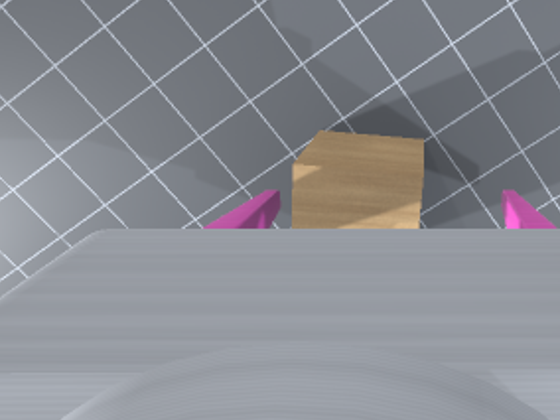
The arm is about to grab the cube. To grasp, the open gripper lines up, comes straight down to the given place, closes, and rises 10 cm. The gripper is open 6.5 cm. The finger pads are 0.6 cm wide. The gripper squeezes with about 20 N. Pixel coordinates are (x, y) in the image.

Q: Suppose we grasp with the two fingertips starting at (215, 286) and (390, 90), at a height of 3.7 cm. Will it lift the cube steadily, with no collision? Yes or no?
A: No
